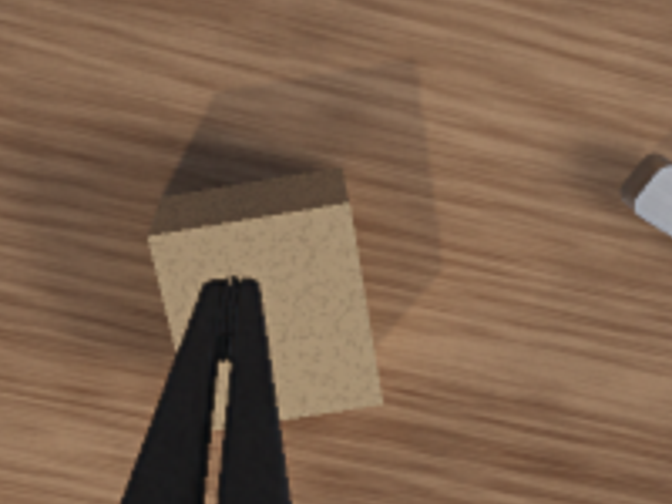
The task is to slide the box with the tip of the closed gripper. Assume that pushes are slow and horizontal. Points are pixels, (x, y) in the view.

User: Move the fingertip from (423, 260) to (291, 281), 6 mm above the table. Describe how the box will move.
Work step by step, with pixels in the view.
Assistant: In the view, it goes mostly left.
The center of mass is at (269, 299). Projected to the push's height, it's at (269, 285).
The push's line passes through the center of mass.
Pushing left, through the center of mass, slides it with almost no turn.
Answer: It slides along with almost no turn.
